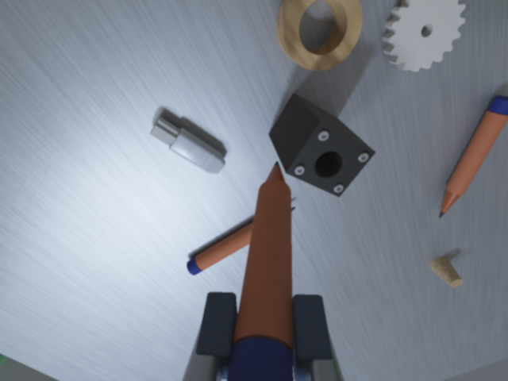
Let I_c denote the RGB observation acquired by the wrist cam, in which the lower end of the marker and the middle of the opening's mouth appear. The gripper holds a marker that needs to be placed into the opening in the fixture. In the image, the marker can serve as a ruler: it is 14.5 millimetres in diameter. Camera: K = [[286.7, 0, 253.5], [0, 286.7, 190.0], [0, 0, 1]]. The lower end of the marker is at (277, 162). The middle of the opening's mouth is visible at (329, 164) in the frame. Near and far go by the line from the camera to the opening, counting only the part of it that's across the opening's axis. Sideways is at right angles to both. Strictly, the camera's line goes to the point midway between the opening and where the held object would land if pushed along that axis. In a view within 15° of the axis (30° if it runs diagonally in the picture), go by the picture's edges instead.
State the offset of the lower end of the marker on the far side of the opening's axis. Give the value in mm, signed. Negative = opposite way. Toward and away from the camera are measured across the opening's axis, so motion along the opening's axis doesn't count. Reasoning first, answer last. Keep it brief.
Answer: Leading end at (277, 162), opening at (329, 164)
Gap along the axis ≈ 3.6 mm
Pushed straight in, it lands at (275, 159)
Its miss has a component of 31.9 px nearer to the camera
Scale that way ≈ 1.54 px/mm
Offset = 31.9 / 1.54 = 20.7 mm
Answer: -20.7

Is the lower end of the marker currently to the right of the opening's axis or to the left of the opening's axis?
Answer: Left

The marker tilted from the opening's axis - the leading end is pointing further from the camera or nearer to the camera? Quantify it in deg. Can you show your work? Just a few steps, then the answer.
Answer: Leading end at (277, 162)
50 mm back along its center line: (272, 221)
If it were straight, that would be at (302, 222)
The difference has a component of 13.2 px nearer to the camera
At about 2.01 px/mm, that's 13.2 / 2.01 = 6.6 mm
Its rear end leans asin(6.6 / 50) = 8° that way, so its leading end points further from the camera
Answer: Further, 8 deg
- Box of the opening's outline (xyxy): [315, 151, 343, 177]
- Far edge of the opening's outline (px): (334, 175)
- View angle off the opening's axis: 36 deg
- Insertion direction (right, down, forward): [-0.13, -0.54, 0.83]
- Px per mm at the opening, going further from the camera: 1.5
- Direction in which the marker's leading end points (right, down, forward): [0.10, -0.53, 0.84]
